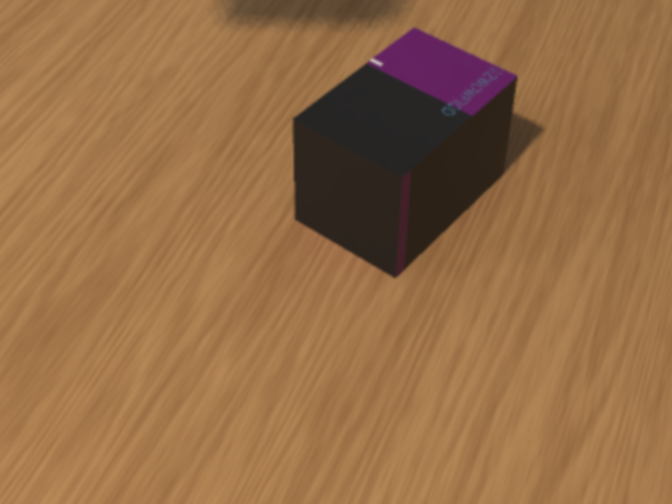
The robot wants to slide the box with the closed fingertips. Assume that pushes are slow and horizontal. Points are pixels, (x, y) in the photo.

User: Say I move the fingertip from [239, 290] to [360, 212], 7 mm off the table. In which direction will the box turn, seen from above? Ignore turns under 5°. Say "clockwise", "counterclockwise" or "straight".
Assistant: straight
